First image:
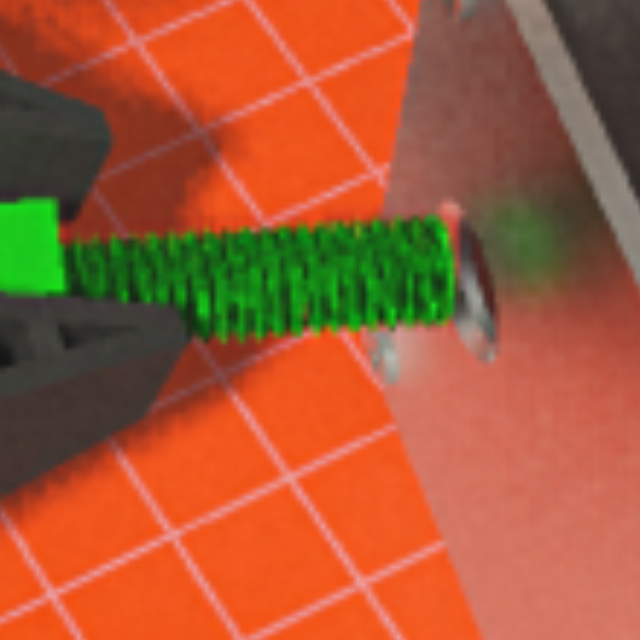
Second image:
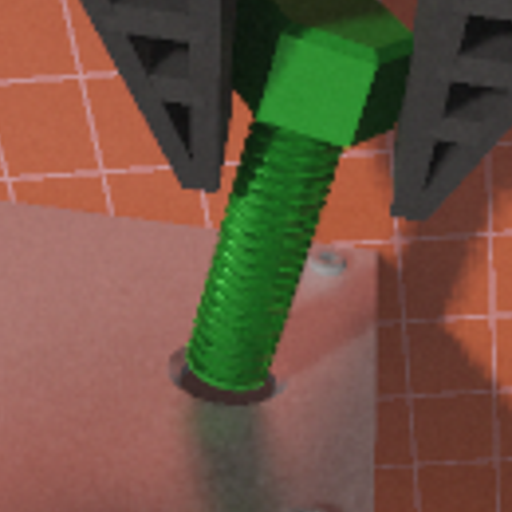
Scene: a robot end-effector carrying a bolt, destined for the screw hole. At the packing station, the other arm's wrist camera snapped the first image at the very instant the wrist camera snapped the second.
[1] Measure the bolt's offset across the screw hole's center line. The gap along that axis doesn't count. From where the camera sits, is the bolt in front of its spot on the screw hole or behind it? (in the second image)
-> in front
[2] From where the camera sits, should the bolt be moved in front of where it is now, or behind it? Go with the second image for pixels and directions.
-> behind
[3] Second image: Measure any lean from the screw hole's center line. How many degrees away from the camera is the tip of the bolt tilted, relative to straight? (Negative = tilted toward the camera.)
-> 3°
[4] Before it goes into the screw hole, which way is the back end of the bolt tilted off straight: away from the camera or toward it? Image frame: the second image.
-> The back end is tilted 3° toward the camera.
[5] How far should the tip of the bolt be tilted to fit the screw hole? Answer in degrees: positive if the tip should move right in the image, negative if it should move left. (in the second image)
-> +10°
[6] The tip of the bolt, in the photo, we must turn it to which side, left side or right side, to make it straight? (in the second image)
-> right
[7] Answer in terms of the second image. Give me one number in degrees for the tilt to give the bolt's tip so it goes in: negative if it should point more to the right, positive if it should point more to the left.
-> -10°
